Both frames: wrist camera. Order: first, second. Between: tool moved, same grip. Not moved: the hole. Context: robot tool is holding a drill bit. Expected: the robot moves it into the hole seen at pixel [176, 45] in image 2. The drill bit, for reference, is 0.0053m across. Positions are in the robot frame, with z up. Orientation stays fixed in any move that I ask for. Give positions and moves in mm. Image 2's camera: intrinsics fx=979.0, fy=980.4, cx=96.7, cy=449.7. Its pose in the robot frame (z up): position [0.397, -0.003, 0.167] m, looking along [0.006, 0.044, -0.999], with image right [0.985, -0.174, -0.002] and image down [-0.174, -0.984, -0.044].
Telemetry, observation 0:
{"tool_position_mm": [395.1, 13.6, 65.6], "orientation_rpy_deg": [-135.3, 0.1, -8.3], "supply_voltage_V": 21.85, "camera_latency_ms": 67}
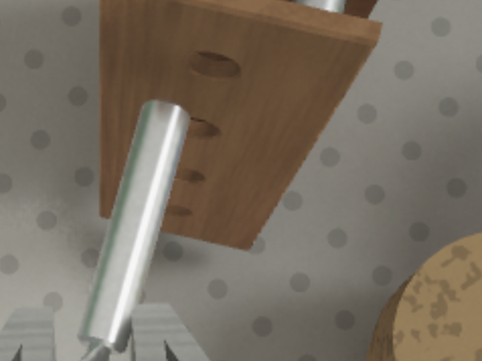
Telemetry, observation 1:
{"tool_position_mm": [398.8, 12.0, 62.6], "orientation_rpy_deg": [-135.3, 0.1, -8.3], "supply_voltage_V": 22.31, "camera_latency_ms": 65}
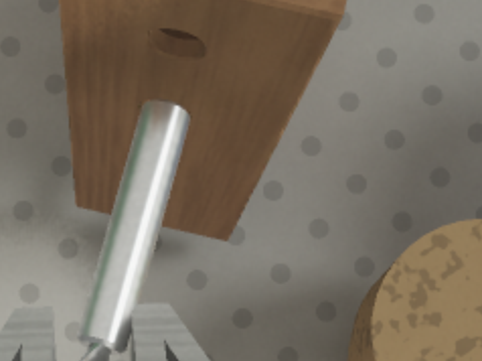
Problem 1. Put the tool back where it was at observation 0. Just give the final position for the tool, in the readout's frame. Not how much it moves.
[395.1, 13.6, 65.6]
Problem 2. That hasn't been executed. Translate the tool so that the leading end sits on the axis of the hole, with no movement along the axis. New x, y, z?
[398.4, 12.2, 68.6]
